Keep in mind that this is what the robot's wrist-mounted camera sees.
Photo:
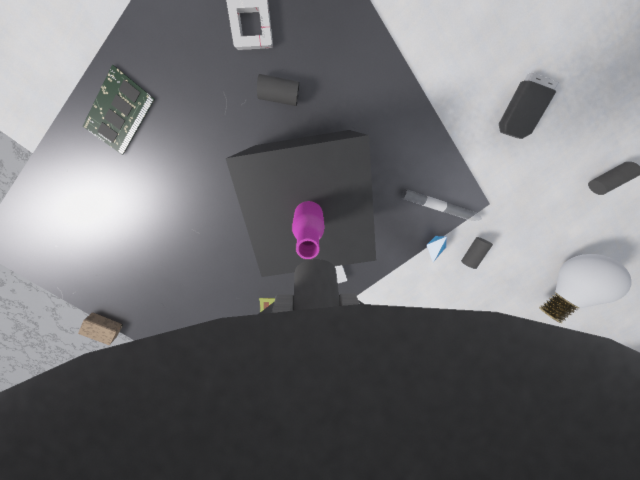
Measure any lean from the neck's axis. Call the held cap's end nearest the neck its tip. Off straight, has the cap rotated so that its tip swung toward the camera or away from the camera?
Toward the camera

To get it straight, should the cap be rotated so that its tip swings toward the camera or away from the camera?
Away from the camera

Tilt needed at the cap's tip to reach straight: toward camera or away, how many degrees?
Away, 19°

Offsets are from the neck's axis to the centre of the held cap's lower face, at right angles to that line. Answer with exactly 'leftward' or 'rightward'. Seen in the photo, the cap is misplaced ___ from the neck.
rightward
